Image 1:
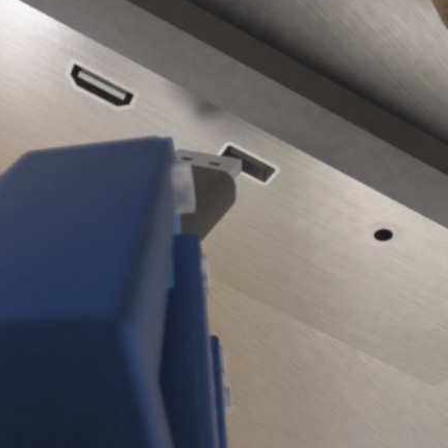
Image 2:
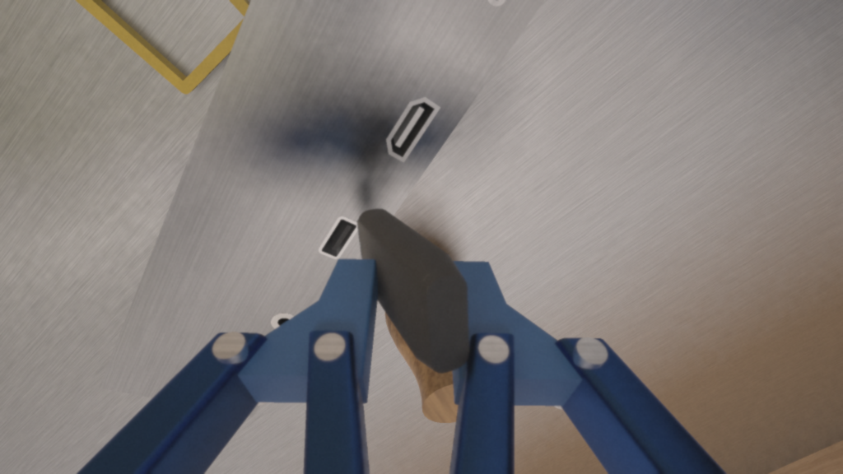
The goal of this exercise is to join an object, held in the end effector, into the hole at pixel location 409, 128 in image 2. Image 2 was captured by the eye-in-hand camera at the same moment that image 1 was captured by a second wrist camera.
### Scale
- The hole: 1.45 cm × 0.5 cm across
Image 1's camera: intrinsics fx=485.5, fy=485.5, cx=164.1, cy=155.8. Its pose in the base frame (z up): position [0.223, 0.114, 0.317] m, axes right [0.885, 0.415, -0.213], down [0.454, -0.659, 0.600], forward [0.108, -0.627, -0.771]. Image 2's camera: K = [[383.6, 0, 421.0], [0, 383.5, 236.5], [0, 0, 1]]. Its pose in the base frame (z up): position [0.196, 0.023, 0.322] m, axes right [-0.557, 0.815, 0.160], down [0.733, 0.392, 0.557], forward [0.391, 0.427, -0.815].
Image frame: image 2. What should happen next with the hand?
Swing the object's rear end 15 degrees left and 15 degrees farther from the camera, pivoting on its leading end. Twist it 34 degrees clockwise, as seen from its rear end. Shift the object 0.0159 m right and 0.0226 m closer to the camera. Then guide it straight in.
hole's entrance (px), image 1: [100, 87]
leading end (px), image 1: [210, 163]
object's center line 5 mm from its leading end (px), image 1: [199, 173]
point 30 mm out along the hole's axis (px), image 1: [46, 173]
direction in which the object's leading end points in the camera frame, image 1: [0.50, -0.37, 0.78]
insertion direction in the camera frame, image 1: [0.21, -0.60, 0.77]
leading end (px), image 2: [367, 238]
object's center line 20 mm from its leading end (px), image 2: [391, 263]
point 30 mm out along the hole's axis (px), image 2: [431, 181]
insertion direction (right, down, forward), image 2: [-0.16, -0.56, 0.82]
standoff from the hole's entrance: 0.0103 m
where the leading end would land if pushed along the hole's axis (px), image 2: [365, 217]
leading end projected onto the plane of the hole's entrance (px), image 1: [216, 135]
